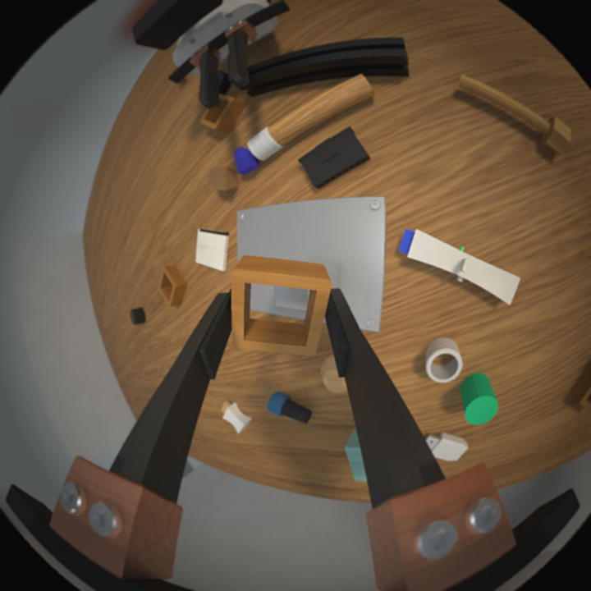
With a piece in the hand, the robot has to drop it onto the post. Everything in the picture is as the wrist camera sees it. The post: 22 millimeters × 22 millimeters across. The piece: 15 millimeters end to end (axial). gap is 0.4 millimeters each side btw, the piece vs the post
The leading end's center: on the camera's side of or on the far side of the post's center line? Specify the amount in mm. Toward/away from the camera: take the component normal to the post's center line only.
4 mm to the camera's side

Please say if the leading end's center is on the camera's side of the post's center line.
yes

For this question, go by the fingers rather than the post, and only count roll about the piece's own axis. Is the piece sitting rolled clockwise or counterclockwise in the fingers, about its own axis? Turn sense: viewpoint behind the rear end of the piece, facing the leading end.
clockwise

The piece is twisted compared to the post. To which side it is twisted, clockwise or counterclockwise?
Clockwise

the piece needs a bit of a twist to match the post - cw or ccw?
ccw

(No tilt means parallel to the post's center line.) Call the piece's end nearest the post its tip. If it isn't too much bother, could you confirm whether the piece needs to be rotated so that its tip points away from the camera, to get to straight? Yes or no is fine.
No

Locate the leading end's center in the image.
[279, 296]

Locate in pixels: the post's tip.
[290, 289]

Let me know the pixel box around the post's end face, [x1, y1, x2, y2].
[274, 268, 308, 310]

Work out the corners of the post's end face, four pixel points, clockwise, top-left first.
[274, 268], [308, 270], [308, 310], [275, 305]

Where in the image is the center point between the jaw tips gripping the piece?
[279, 298]

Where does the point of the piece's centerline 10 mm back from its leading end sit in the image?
[278, 309]

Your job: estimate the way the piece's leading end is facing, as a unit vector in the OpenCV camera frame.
[-0.03, -0.47, 0.88]

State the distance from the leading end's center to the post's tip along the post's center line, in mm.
16

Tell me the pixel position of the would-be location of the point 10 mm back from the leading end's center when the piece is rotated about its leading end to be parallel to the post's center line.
[263, 302]

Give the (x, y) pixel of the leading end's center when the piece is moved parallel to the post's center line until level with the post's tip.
[299, 290]

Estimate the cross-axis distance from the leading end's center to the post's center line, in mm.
4
